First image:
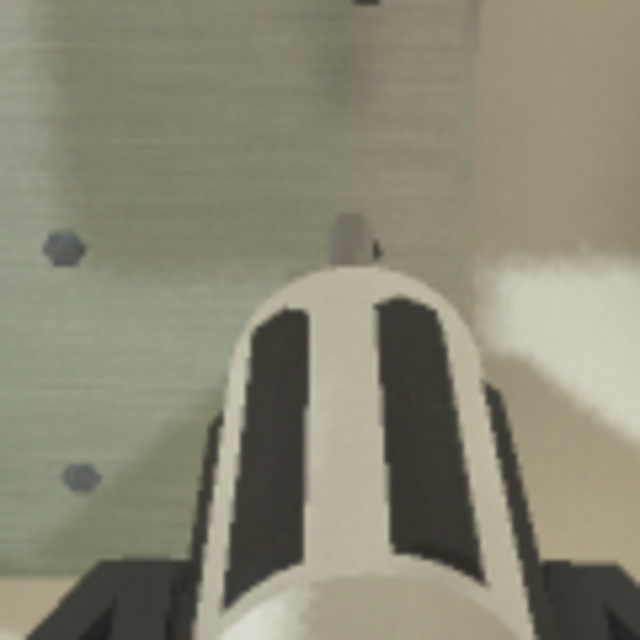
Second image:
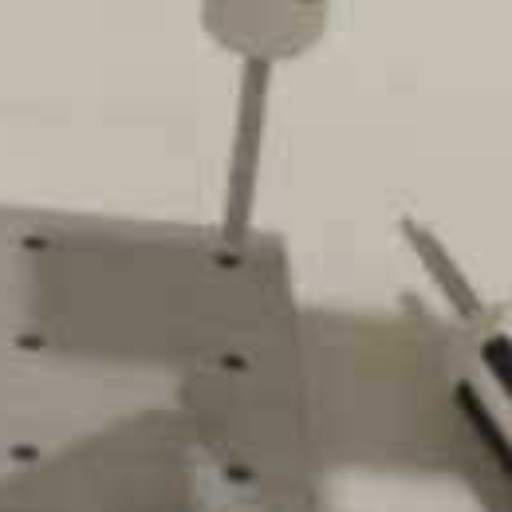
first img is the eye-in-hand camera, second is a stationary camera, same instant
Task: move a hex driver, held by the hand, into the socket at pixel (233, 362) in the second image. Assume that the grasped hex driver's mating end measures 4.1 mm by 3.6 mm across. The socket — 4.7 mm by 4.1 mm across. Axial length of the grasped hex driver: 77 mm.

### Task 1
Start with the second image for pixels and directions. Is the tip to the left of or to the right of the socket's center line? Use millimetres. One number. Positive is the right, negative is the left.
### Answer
-2.5
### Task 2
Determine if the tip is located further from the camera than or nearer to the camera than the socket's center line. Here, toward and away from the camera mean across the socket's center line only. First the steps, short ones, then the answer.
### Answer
The second image: tip at [234, 241], socket at [233, 362]
The first image: tip at [350, 231], socket at [360, 252]
Let g be the gap along the axis, d the offset away from the second image's camera, and s the offset to the right in the second image
s ≈ -2.5 mm
In the second image it looks 17.8 mm out along the axis: 0.85 g + 0.52 d = 17.8
In the first image it looks -2.0 mm out along the axis: 0.52 g - 0.84 d + 0.13 s = -2.0
Solving: g = 14.3 mm, d = 10.8 mm
Answer: Further
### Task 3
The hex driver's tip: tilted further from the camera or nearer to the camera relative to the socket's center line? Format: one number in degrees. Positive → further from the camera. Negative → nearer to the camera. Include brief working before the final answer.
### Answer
Tip at [234, 241]
30 mm back along its center line: [259, 48]
If it were straight, that would be at [261, 63]
The difference has a component of 17.3 px further from the camera
At about 3.06 px/mm, that's 17.3 / 3.06 = 5.7 mm
Its back end leans asin(5.7 / 30) = 11° that way, so its tip points nearer to the camera
Answer: -11
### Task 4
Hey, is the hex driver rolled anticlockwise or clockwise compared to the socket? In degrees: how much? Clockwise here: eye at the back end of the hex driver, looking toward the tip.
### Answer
Can't tell exactly from this view: somewhere between 29° clockwise and 8° anticlockwise. A closer look or another angle would help.
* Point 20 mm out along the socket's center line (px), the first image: [363, 365]
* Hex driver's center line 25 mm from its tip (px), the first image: [354, 339]
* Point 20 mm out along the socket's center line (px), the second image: [250, 246]
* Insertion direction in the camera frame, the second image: [-0.10, 0.86, 0.51]
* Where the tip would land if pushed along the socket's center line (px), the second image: [222, 322]
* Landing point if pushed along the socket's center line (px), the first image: [349, 158]
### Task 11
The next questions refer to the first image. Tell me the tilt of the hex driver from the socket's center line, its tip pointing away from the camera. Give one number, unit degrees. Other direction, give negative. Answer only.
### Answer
+11
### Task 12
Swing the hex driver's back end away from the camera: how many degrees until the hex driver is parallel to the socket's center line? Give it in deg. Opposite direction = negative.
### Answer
+11
